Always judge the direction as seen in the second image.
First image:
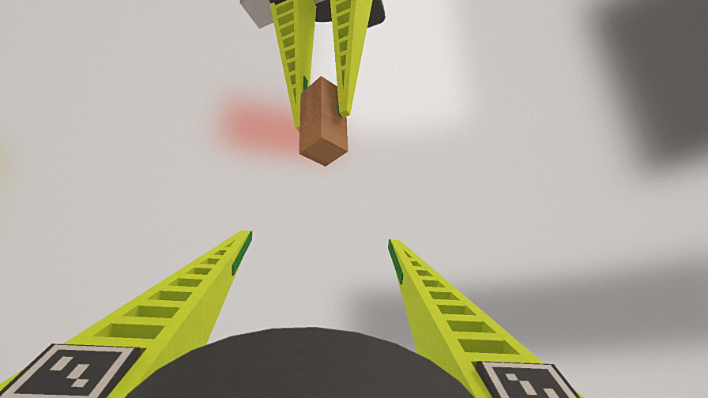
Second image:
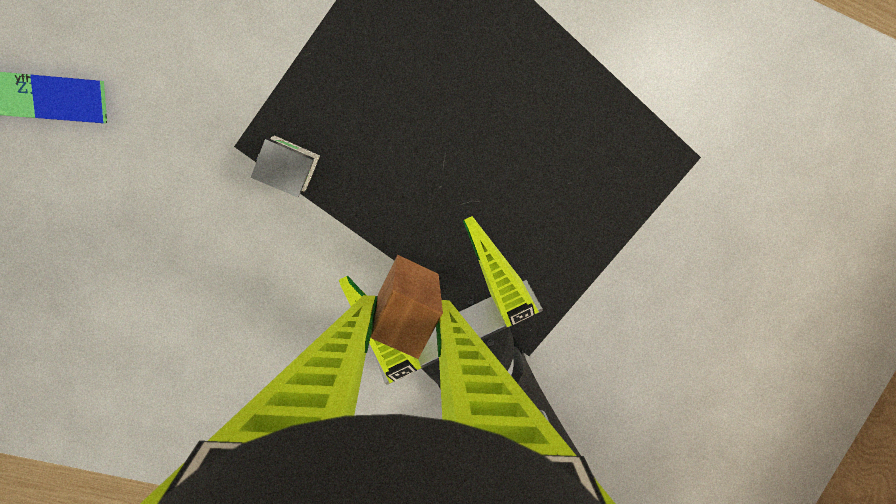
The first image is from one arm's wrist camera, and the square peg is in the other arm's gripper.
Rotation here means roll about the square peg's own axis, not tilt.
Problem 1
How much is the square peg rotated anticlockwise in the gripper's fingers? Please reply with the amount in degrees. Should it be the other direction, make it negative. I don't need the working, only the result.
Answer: -22

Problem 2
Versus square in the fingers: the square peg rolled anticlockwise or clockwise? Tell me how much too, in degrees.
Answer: Clockwise, 22°
